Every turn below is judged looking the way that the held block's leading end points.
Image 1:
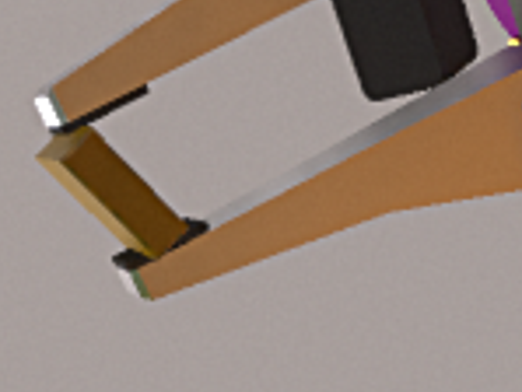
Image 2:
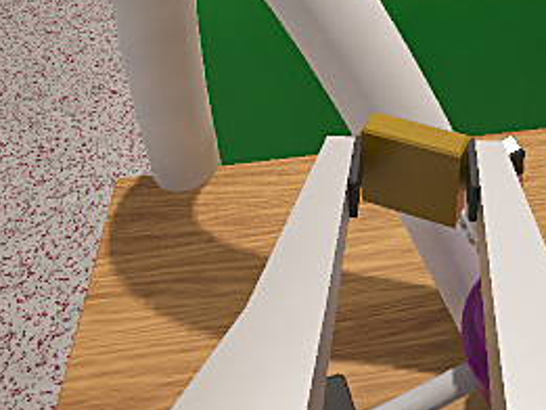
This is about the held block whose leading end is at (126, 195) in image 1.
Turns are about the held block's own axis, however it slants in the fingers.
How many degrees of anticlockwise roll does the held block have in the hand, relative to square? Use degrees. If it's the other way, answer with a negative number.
-20
